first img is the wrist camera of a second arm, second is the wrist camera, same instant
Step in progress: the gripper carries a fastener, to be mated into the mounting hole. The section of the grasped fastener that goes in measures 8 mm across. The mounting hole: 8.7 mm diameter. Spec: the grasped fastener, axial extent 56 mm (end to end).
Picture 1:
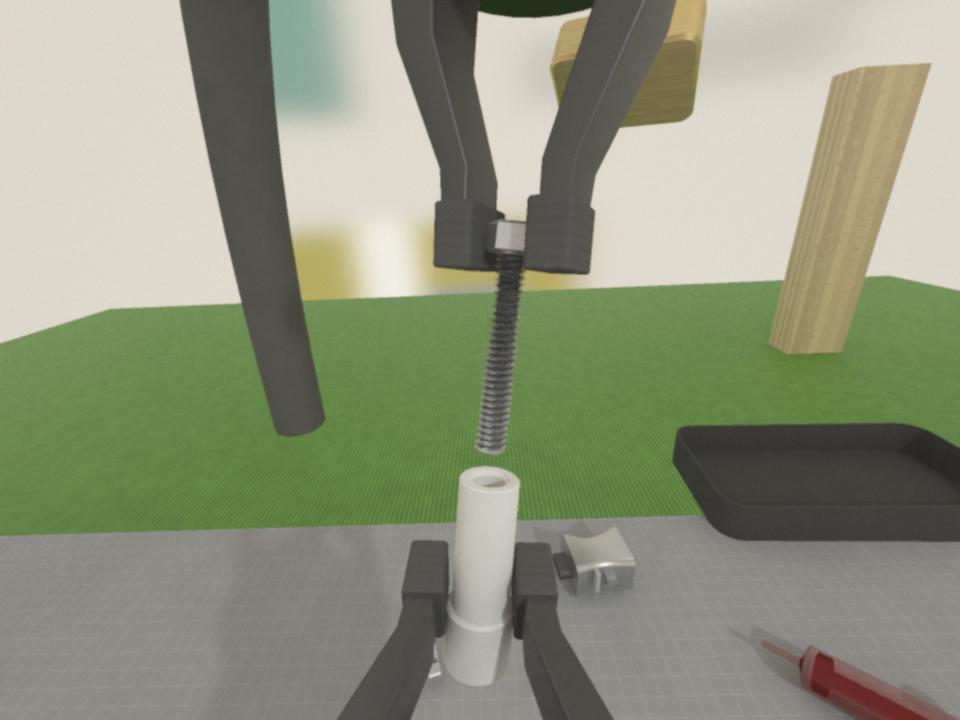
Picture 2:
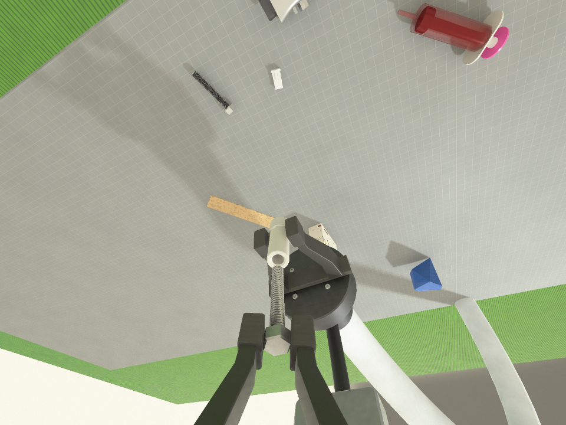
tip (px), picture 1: x=490, y=449
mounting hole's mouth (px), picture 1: x=489, y=478
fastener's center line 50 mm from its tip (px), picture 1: x=513, y=252
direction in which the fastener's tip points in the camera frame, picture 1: [-0.11, 0.98, 0.13]
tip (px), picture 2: x=277, y=269
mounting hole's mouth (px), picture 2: x=277, y=260
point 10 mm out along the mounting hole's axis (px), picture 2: x=277, y=269
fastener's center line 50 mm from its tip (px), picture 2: x=277, y=334
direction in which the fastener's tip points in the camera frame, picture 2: [-0.03, -0.39, 0.92]
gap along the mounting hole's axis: 8.5 mm
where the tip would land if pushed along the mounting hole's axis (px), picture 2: x=278, y=262
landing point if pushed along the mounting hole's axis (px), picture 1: x=487, y=480

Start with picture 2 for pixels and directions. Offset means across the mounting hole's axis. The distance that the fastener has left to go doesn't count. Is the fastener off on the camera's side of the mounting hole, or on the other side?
the other side

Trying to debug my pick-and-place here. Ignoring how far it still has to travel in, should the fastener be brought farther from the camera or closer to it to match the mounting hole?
Closer

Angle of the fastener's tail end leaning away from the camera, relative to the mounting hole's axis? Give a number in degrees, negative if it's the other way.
-1

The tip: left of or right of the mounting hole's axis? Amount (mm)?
right, 0.2 mm

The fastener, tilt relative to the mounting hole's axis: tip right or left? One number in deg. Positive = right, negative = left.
-2

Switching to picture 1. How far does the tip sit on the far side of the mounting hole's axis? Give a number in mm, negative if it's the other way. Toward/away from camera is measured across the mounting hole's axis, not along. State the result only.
-1.3

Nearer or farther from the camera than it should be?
nearer
